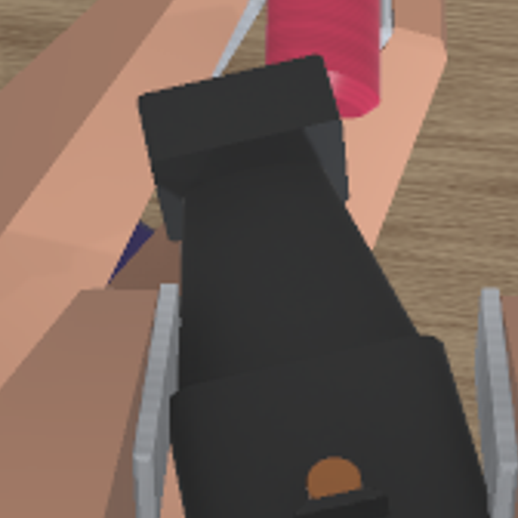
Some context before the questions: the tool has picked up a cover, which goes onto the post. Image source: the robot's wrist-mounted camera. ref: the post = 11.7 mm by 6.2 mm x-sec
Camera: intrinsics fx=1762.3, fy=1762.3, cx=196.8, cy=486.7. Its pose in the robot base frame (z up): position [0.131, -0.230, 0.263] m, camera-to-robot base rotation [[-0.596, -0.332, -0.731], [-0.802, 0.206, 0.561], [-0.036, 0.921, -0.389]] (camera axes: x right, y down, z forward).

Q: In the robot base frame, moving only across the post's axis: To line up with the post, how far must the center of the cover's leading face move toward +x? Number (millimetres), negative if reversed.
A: -6.7
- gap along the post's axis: 3.1 mm

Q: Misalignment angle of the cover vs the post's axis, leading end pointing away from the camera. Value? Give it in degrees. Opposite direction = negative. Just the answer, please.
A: 8

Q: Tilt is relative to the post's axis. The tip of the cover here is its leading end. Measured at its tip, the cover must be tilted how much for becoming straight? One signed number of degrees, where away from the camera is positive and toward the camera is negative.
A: -8°

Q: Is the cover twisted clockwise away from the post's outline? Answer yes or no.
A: No

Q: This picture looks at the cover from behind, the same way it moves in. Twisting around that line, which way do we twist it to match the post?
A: Clockwise.

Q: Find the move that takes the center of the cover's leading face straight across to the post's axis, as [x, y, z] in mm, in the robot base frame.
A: [-6.7, -5.0, 0.0]

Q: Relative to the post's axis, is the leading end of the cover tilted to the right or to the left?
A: left

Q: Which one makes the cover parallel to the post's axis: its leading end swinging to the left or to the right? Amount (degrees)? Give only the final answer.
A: right, 13°

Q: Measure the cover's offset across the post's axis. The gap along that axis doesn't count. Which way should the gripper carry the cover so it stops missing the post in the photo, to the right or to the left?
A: It should carry it to the right.

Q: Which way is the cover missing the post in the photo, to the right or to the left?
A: It's missing it to the left.

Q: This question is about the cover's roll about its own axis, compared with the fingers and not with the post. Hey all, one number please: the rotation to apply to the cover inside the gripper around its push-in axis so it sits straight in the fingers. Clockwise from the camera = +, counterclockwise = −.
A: 5°

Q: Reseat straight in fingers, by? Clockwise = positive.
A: +5°
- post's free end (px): [322, 104]

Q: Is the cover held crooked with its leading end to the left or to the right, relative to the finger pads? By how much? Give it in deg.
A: left, 13°

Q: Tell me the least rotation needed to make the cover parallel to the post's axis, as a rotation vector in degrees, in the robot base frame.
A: [-15, 1, 0]

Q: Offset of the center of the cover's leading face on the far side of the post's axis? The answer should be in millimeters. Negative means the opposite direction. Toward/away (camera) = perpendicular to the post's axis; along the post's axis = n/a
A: -2.6
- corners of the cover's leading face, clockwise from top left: [134, 93], [322, 49], [331, 136], [154, 176]
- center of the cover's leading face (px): [235, 115]

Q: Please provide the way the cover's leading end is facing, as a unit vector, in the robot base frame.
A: [0.02, 0.25, -0.97]
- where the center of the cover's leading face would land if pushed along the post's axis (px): [236, 86]
